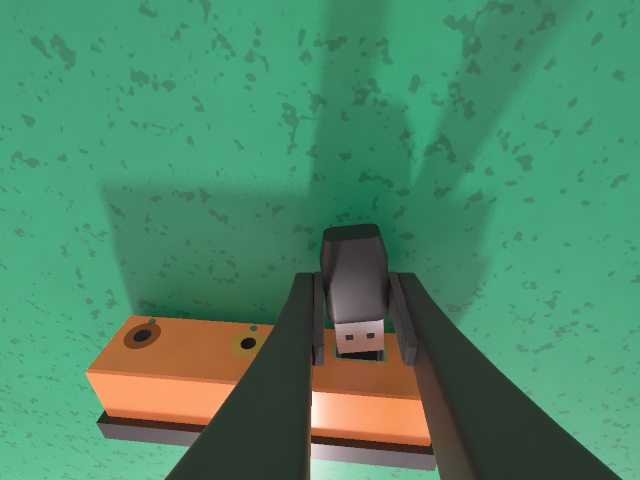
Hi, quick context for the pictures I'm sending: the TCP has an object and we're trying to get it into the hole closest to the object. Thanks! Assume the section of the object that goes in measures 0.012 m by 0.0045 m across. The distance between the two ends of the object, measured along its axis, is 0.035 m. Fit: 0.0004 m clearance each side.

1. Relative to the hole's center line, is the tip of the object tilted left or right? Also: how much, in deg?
7° right
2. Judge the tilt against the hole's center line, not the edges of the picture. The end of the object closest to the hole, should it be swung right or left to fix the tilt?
It should be swung left.
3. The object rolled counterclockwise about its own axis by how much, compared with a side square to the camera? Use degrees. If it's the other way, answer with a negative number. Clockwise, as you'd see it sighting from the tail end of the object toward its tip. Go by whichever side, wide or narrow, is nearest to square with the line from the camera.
2
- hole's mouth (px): (359, 351)
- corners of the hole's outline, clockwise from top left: (336, 342), (383, 345), (384, 361), (335, 357)
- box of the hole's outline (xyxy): [335, 342, 384, 361]
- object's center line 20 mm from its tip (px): (355, 285)
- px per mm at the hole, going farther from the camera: 2.9
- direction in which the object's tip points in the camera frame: [0.12, 0.86, 0.50]
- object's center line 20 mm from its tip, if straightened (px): (365, 286)
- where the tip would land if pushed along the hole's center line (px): (359, 351)
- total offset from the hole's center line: 0 mm
